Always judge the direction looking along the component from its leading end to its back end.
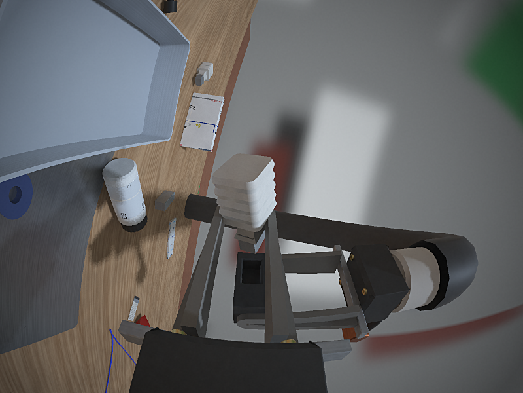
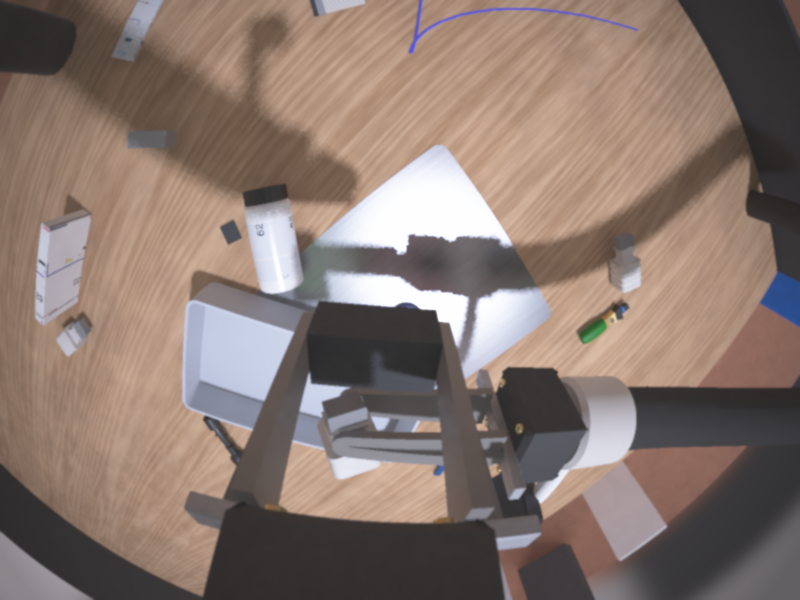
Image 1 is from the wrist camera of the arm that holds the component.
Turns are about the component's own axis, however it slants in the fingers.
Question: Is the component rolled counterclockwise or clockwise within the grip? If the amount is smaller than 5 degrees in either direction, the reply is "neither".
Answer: counterclockwise
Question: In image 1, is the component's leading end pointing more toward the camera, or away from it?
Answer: away
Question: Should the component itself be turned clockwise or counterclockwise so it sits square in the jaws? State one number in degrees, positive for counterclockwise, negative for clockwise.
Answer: -23.0
